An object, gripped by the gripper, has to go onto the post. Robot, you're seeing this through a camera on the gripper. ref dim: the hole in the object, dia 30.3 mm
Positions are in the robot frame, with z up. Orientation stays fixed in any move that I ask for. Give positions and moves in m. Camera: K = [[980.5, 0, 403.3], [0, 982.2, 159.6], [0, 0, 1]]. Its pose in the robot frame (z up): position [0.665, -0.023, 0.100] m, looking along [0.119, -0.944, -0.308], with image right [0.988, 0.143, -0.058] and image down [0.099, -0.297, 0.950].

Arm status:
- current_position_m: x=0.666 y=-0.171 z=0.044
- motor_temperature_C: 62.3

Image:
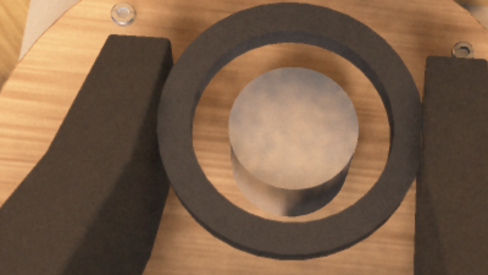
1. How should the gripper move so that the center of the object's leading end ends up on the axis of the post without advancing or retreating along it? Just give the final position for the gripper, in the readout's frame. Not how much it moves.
x=0.666 y=-0.171 z=0.040
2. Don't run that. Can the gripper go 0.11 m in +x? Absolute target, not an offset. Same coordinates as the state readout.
x=0.776 y=-0.171 z=0.044
